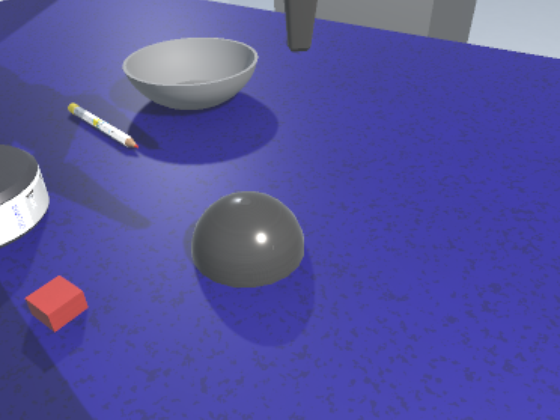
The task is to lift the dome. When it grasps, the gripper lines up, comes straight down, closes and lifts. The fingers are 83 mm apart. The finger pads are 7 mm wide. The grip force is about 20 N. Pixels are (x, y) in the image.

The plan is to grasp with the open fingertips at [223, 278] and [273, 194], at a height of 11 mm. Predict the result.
It's held firmly, and lifts cleanly.
